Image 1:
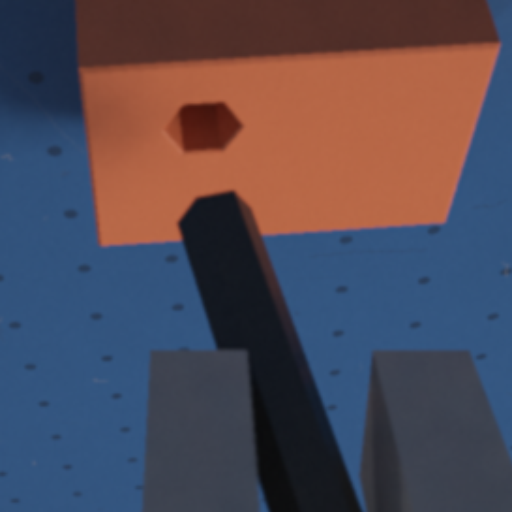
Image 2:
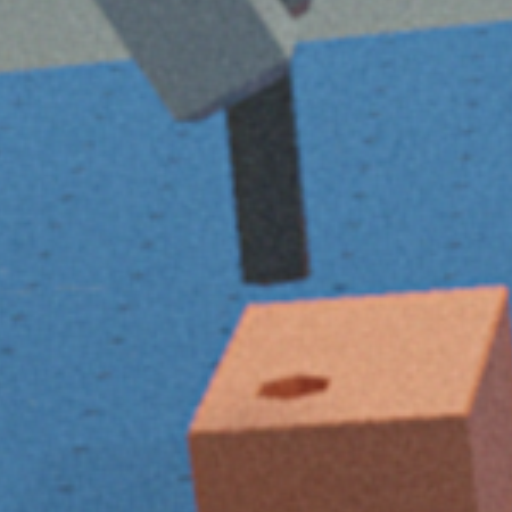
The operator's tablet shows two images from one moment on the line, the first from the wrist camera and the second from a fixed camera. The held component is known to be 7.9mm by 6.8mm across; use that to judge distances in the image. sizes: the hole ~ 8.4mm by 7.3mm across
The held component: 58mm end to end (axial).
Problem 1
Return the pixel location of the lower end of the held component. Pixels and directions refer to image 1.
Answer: [213, 213]
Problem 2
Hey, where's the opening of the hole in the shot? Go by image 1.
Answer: [203, 129]
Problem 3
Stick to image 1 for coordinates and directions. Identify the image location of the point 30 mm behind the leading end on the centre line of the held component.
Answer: [303, 476]
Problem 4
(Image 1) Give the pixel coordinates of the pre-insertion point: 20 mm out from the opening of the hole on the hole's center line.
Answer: [221, 282]
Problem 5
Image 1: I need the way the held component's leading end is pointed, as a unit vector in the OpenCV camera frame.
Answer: [-0.25, -0.82, 0.51]
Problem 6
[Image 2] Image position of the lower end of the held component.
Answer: [276, 281]
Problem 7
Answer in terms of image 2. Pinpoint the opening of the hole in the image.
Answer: [292, 387]
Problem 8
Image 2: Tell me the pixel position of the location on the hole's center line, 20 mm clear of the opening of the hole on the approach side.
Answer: [269, 204]
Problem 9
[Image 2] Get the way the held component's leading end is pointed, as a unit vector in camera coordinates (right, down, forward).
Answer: [0.10, 0.99, 0.08]
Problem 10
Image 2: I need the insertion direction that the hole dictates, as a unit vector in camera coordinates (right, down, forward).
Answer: [0.13, 0.96, 0.24]
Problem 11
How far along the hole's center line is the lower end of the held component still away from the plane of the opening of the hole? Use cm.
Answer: 1.16 cm
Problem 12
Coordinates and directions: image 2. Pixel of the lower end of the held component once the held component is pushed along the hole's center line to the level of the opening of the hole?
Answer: [290, 387]
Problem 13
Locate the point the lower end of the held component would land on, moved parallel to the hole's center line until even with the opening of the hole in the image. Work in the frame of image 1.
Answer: [203, 127]
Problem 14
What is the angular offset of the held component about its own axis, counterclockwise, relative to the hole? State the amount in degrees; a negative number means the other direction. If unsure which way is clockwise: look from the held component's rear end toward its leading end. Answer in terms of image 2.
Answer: 0
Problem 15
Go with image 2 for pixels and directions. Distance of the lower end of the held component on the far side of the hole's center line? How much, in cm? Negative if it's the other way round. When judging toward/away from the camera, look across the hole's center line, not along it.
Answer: 0.00
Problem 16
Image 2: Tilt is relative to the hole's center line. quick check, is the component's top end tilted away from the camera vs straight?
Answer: yes
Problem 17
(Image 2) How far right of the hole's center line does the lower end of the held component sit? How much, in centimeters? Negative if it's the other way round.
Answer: -0.02
